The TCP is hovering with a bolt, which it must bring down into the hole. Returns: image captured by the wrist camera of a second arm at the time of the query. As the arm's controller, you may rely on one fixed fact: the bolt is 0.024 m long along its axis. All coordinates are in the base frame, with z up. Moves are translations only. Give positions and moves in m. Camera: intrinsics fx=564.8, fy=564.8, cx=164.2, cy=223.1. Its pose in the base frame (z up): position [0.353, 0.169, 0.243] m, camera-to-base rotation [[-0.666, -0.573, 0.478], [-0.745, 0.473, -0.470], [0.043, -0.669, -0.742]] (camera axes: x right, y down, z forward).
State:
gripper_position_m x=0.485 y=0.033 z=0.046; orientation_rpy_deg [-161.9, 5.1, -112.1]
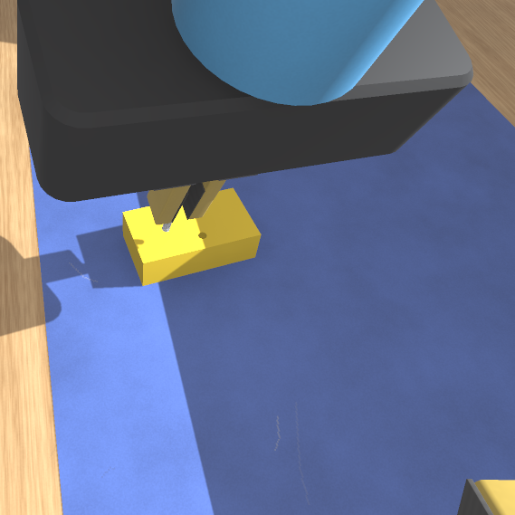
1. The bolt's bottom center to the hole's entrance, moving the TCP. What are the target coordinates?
x=0.475 y=0.015 z=0.036
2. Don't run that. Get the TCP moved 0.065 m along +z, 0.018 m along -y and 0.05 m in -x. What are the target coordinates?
x=0.435 y=0.015 z=0.111
